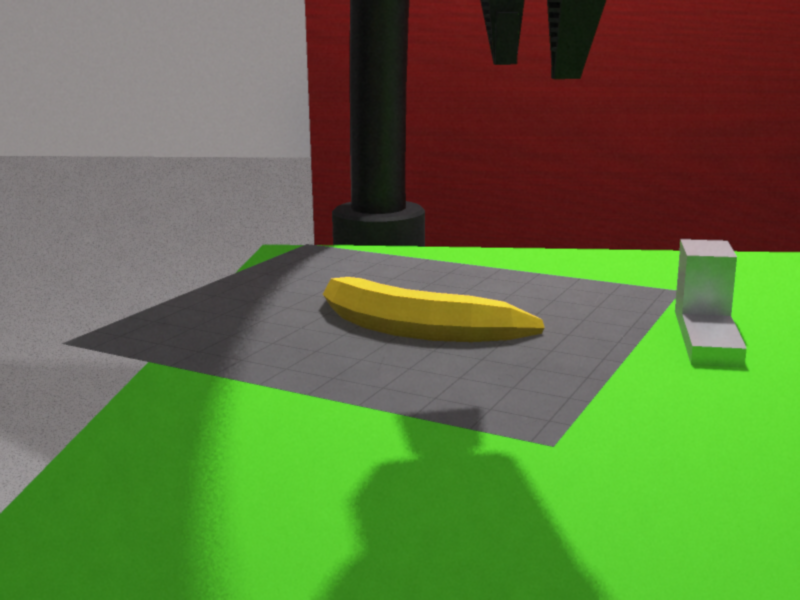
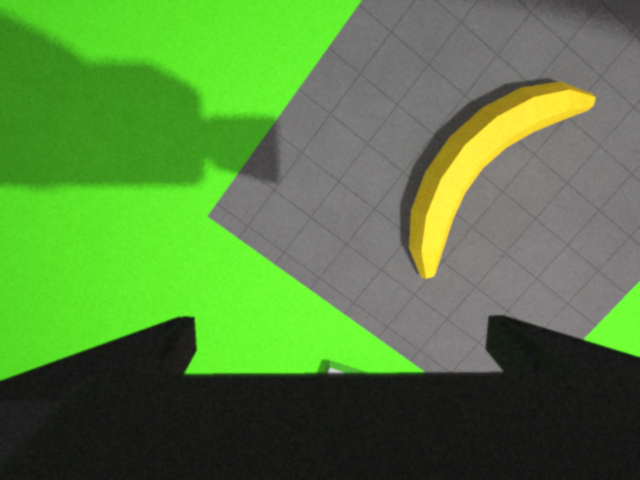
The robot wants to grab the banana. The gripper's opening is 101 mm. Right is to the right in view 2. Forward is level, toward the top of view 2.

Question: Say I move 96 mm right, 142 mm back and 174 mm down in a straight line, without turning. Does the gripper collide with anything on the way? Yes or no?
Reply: Yes
